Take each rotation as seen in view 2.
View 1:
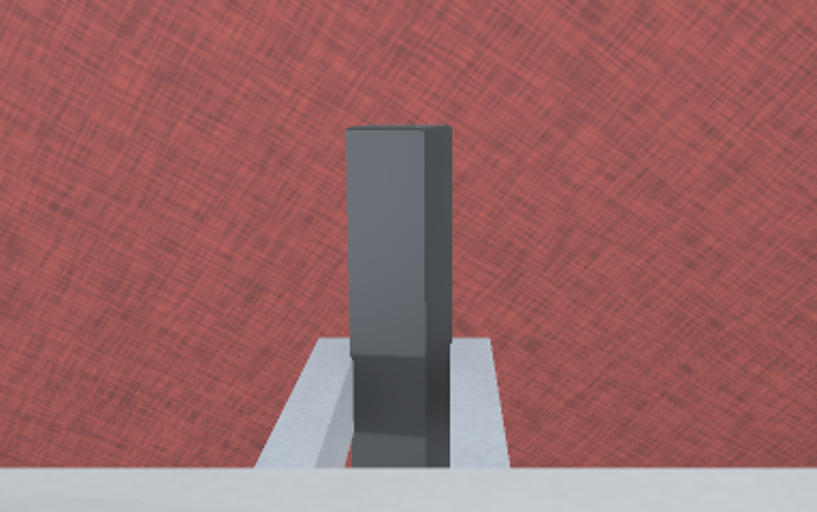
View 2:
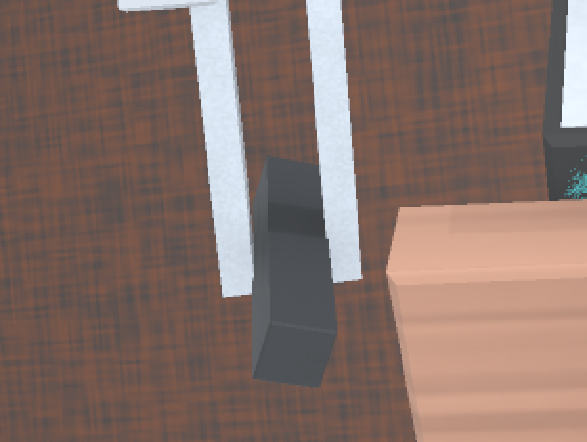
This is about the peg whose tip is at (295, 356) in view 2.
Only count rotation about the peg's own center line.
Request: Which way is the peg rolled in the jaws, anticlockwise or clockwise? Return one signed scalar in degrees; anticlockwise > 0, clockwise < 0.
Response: -19
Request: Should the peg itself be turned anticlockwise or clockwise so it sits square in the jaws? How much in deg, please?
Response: 19° anticlockwise
